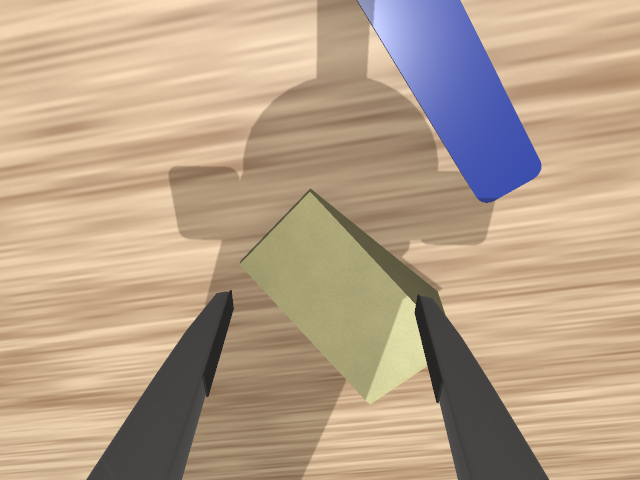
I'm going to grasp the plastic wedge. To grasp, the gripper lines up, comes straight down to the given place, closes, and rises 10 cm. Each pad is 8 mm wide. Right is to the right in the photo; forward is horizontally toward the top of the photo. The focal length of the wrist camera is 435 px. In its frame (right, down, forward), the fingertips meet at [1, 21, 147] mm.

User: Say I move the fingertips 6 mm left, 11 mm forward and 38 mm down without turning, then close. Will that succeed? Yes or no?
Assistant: No
